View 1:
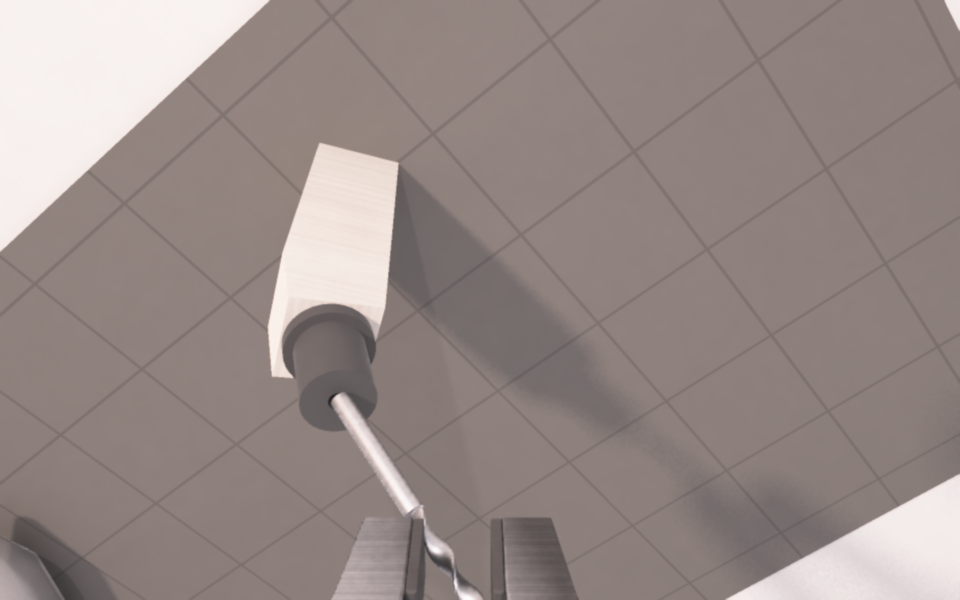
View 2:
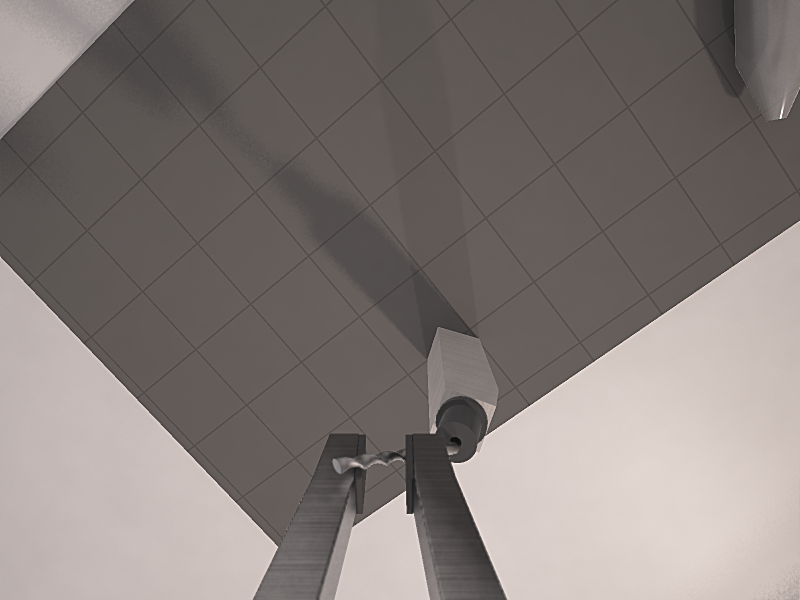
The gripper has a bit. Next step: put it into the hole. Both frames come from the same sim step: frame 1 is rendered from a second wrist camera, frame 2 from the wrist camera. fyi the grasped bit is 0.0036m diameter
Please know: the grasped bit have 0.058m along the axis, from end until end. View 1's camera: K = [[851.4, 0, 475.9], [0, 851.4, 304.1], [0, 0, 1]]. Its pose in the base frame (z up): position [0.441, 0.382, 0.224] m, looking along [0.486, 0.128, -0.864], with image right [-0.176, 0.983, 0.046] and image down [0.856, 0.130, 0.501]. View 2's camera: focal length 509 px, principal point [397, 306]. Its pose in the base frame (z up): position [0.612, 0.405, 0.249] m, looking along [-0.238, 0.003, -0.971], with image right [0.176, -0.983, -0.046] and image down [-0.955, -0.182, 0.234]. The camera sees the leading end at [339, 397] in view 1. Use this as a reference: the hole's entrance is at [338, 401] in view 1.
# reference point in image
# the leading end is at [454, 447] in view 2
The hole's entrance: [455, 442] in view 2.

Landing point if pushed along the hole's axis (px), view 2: [454, 446]
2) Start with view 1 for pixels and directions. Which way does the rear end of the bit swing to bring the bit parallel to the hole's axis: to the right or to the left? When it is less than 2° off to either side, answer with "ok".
Left
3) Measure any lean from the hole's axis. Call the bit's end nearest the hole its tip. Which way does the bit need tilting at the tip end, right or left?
Right
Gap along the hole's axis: 0.8 mm
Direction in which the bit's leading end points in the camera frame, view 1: [-0.56, -0.68, 0.48]
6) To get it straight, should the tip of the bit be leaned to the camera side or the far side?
Lean it 19° to the far side.
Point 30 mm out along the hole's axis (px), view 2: [440, 491]
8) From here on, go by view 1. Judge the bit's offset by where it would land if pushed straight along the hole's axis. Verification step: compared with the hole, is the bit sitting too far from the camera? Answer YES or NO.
NO
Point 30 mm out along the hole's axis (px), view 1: [361, 526]
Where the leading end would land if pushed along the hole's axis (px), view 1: [338, 395]
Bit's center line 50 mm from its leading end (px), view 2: [357, 462]
